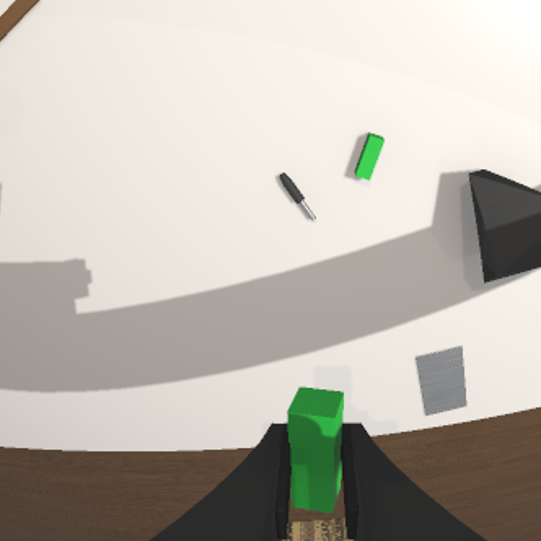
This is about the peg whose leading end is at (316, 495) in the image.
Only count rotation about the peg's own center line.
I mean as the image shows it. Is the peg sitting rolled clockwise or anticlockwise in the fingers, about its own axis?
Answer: clockwise
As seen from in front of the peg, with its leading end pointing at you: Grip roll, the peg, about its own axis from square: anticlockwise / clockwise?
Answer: anticlockwise
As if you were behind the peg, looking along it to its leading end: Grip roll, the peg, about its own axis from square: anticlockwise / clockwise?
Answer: clockwise
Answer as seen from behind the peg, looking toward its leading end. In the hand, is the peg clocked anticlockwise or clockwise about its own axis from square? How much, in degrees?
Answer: 13.3° clockwise
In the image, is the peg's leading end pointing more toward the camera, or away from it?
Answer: away
